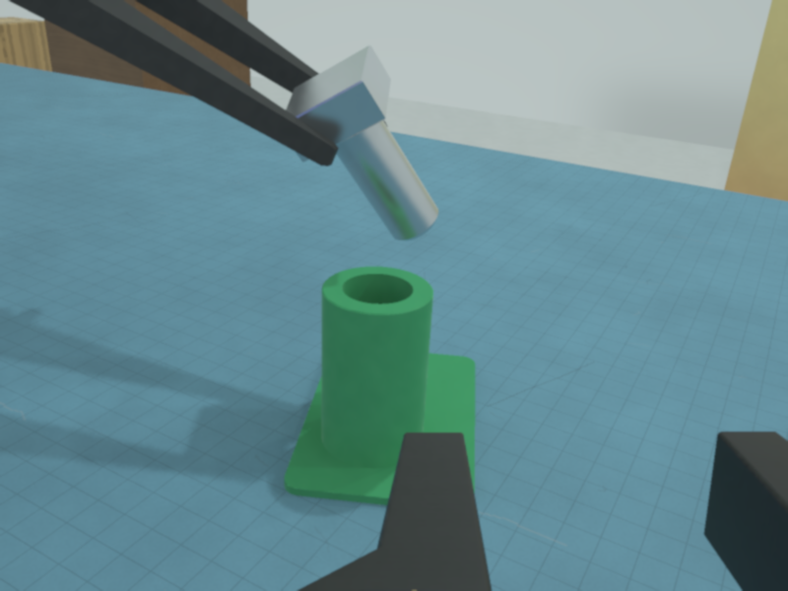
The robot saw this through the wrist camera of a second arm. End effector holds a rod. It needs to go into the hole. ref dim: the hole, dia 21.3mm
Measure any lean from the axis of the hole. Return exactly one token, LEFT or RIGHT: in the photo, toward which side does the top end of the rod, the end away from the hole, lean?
LEFT
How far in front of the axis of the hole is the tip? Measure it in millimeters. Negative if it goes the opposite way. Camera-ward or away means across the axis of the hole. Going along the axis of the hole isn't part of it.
-39.8
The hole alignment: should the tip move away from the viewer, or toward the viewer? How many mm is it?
toward, 39.8 mm
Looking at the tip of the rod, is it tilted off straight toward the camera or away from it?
Away
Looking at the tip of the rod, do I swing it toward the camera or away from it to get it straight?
Toward
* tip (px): (417, 226)
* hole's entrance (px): (377, 288)
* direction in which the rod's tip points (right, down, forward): [0.50, 0.69, 0.51]
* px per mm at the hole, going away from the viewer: 1.4
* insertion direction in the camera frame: [-0.04, 0.90, 0.43]
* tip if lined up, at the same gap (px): (378, 271)
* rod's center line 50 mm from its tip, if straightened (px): (427, 77)
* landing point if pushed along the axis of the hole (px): (416, 241)
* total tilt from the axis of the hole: 34°
